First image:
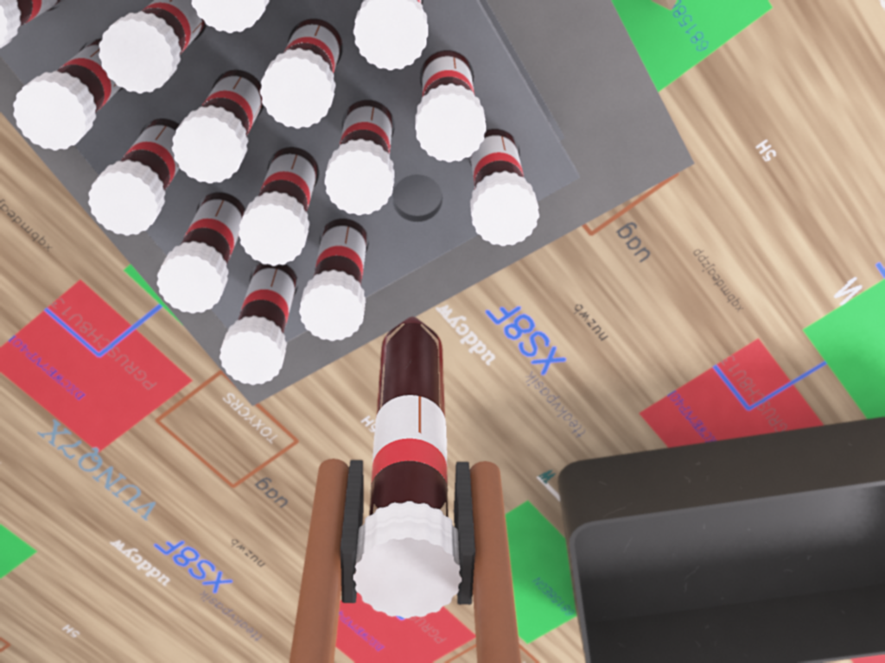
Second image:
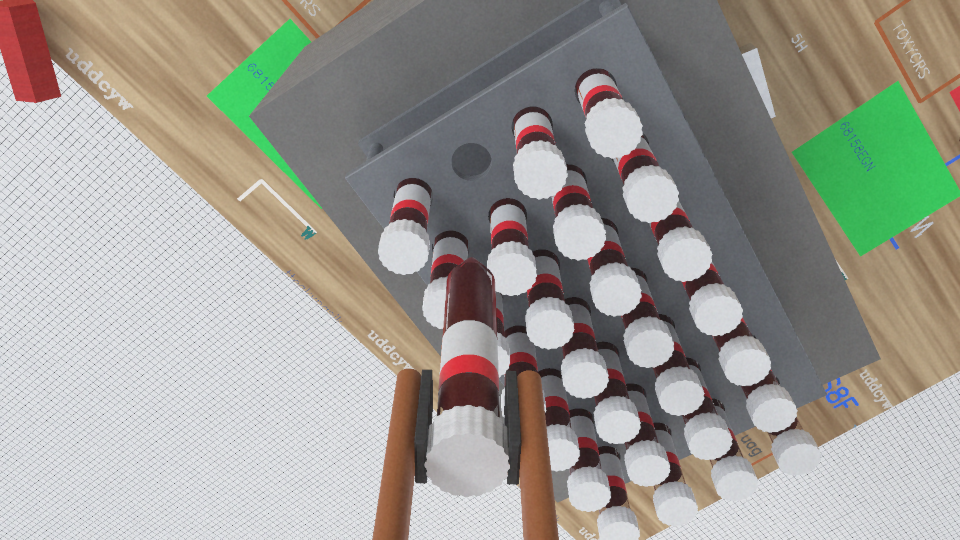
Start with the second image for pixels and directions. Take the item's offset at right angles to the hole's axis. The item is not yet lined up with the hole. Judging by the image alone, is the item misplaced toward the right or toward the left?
Toward the right
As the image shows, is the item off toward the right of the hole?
Yes
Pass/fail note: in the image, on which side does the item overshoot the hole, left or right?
Right
